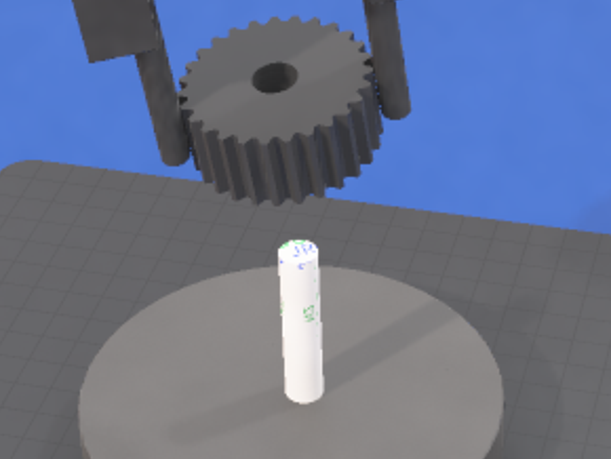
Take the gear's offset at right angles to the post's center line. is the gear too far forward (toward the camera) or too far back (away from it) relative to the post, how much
too far forward, 4 mm
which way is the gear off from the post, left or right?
left
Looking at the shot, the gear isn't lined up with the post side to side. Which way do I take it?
Right
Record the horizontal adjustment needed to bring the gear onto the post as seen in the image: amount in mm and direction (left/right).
2 mm right
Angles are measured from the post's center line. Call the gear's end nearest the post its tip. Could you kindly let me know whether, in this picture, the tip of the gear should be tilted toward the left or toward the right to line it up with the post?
The tip should be tilted toward the left.
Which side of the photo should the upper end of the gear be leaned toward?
The right.
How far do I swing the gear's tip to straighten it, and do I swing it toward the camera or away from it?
8°, toward the camera
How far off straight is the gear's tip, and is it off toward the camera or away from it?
8°, away from the camera
